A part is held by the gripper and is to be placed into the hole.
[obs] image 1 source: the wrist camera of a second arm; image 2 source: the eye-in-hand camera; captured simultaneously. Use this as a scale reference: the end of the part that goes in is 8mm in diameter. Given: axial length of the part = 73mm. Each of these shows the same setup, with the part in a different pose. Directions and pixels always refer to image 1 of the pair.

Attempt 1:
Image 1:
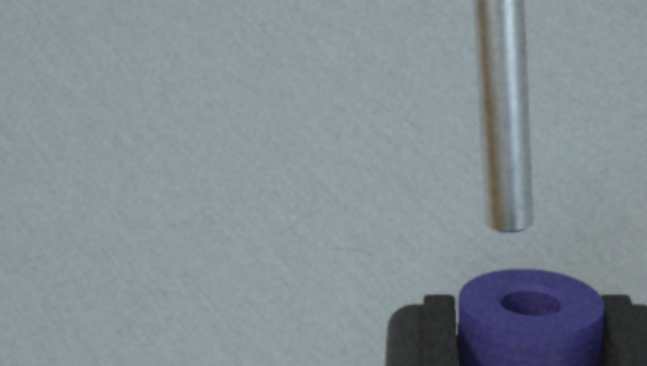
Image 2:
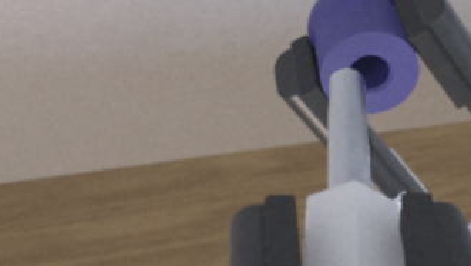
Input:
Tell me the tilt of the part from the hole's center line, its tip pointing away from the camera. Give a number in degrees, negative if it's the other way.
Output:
-1.9
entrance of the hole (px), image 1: (530, 299)

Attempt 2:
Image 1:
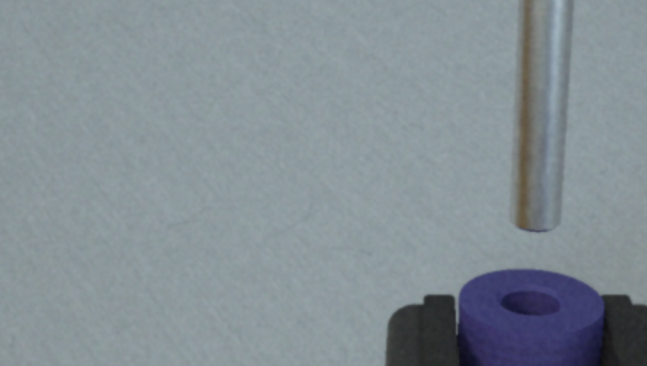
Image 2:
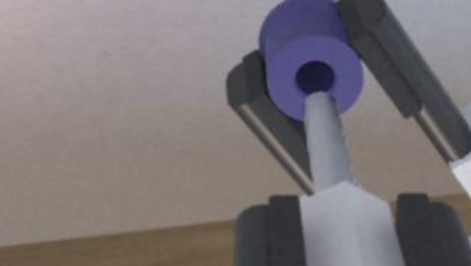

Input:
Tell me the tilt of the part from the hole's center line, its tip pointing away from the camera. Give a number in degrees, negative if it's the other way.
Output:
0.0
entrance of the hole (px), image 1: (530, 299)

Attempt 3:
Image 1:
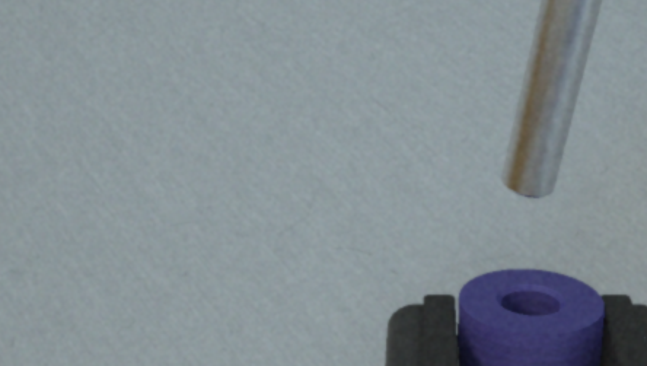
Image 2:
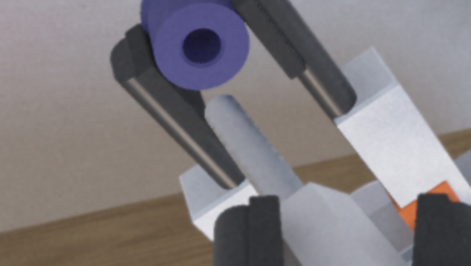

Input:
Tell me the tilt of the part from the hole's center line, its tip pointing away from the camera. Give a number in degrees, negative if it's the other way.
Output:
5.9
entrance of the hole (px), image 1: (530, 299)

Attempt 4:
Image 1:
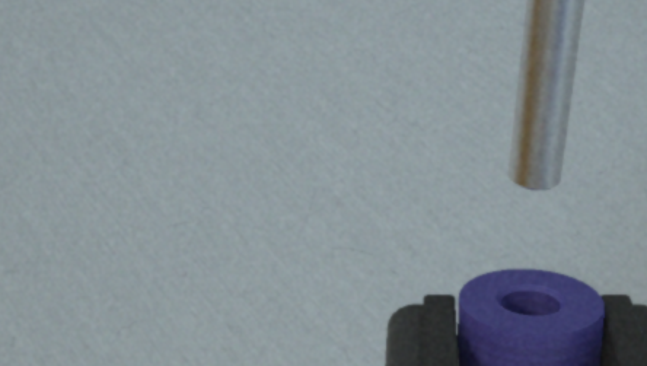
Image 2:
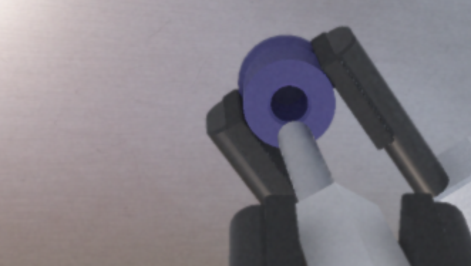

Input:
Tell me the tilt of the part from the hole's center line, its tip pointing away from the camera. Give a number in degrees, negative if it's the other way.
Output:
6.0
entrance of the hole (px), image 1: (530, 299)
